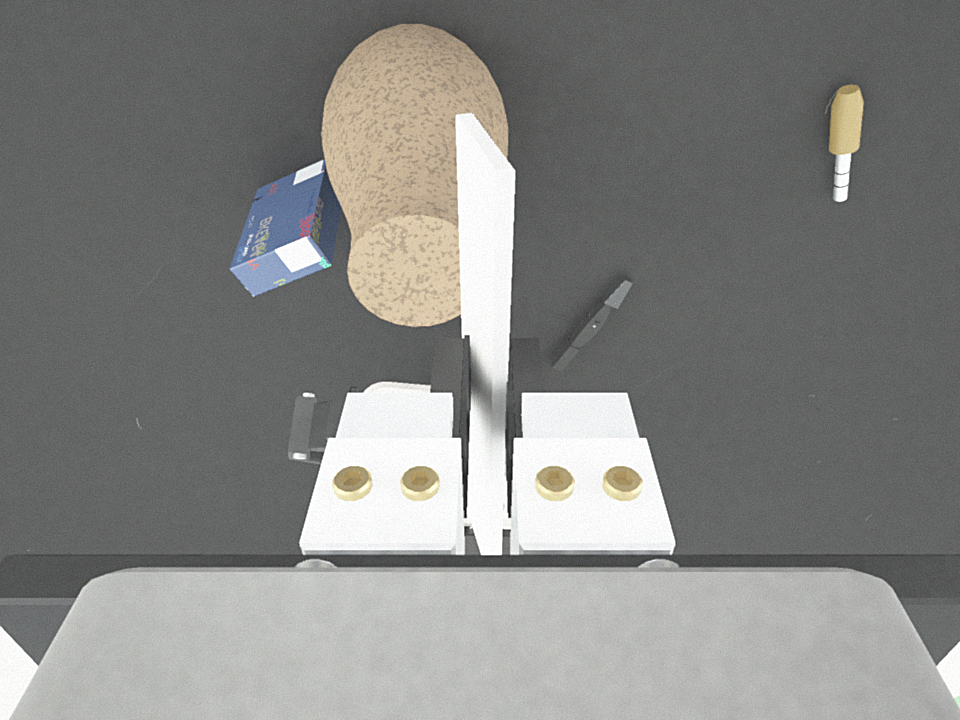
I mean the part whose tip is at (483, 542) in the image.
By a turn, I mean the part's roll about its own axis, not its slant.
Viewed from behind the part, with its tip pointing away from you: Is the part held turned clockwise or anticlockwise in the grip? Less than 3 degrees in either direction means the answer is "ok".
Anticlockwise
